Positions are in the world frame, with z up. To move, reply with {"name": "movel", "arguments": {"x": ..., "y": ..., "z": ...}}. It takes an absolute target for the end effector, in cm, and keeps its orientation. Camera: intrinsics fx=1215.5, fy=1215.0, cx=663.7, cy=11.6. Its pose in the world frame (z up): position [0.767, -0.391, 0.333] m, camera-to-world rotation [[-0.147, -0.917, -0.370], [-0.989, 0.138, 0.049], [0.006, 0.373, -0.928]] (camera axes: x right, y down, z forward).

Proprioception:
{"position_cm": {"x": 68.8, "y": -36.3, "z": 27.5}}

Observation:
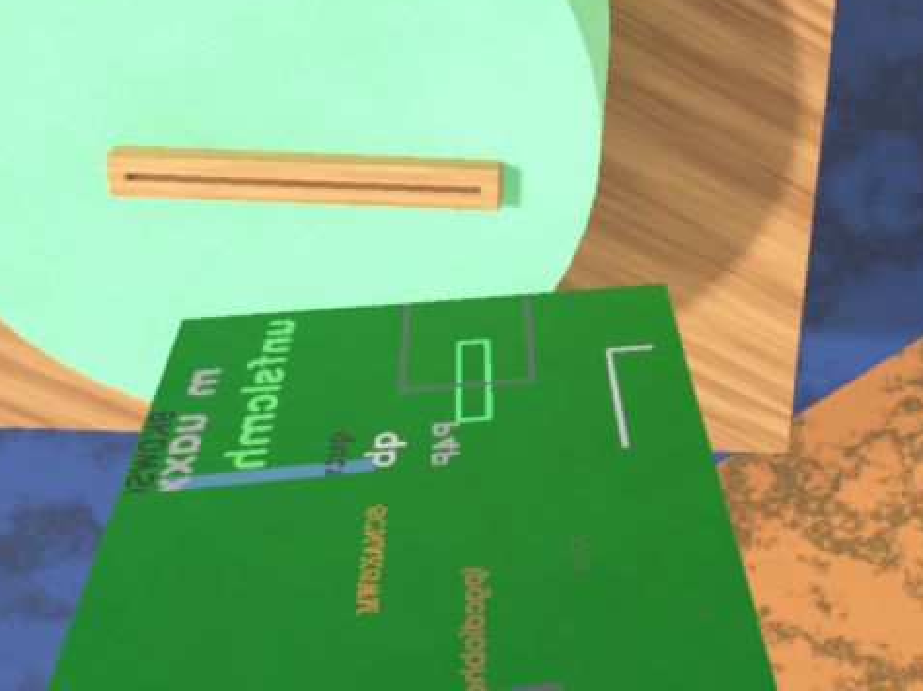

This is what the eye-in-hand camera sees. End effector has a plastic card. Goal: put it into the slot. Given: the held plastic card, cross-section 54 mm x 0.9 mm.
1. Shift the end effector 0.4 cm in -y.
{"name": "movel", "arguments": {"x": 68.8, "y": -36.7, "z": 27.5}}

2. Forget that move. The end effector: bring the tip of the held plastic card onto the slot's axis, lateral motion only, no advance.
{"name": "movel", "arguments": {"x": 68.0, "y": -33.3, "z": 27.5}}
